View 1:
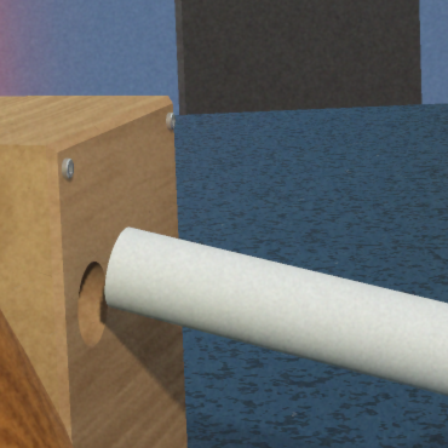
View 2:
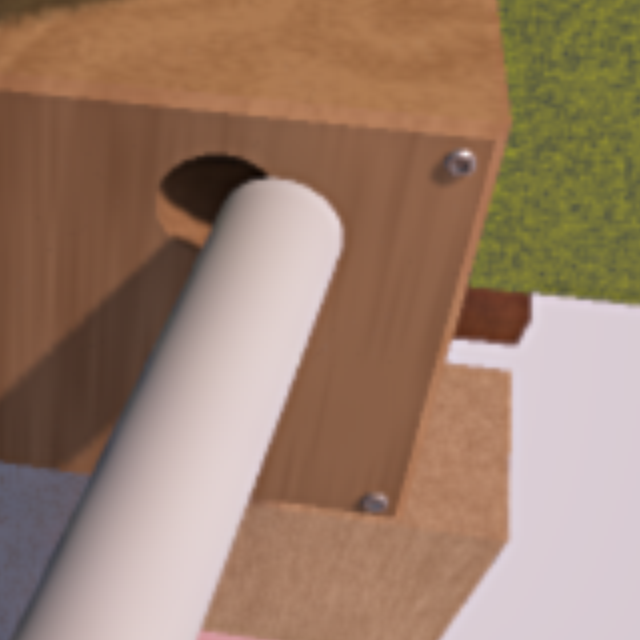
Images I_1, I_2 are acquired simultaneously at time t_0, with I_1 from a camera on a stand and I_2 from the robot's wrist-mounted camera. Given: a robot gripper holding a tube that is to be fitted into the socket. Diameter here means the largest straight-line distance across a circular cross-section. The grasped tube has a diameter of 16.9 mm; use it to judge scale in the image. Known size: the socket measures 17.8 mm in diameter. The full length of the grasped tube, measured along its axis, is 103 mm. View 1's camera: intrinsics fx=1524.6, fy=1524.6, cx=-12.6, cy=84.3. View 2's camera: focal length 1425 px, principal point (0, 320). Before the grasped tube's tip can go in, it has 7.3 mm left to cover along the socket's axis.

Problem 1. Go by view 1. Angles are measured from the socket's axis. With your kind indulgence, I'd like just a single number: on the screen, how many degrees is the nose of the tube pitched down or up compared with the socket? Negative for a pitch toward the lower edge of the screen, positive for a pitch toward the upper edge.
+11°

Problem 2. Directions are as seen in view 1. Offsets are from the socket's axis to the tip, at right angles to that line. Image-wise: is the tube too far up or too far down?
Too far up

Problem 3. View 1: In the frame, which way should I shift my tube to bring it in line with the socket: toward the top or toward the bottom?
bottom

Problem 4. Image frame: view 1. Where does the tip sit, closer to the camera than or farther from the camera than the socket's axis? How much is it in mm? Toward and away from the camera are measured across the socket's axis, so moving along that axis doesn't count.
Closer, 4.5 mm

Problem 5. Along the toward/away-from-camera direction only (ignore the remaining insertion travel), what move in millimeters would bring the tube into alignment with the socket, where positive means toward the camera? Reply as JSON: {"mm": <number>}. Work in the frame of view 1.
{"mm": -4.5}

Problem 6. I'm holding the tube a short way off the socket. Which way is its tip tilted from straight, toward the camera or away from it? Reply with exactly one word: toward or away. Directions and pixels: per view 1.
toward

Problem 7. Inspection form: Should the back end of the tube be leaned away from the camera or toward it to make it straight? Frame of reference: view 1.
The back end should be leaned 2° toward the camera.
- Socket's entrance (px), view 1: (93, 304)
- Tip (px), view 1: (120, 267)
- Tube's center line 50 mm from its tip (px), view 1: (363, 328)
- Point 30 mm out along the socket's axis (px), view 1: (233, 312)
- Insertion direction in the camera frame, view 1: [-0.91, 0.01, 0.42]
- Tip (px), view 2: (279, 231)
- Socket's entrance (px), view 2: (218, 206)
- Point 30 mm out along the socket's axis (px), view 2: (198, 348)
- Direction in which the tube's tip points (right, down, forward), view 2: [0.38, -0.61, 0.70]
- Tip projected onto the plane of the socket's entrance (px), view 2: (282, 199)
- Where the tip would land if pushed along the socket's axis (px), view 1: (87, 265)
